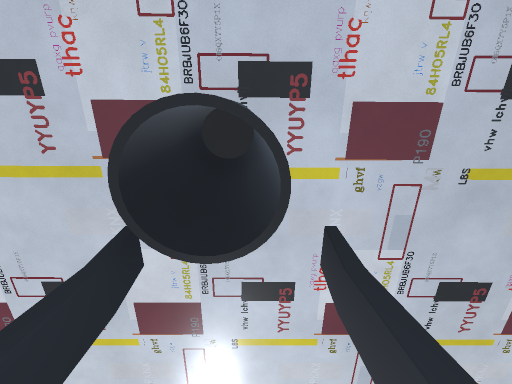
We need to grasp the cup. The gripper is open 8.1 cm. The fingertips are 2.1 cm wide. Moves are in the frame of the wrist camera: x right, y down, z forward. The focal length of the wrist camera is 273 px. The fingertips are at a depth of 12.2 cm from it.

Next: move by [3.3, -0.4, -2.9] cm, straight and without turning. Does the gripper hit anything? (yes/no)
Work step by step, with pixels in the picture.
Path of the gripper's tip: [231, 246] to [320, 252]
Height above the table: 8.7 cm to 11.3 cm
After 1.5 cm, a finger hits the cup at [143, 240].
Answer: yes

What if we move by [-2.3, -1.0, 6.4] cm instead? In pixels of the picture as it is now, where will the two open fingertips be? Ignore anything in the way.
[146, 213] and [266, 213]
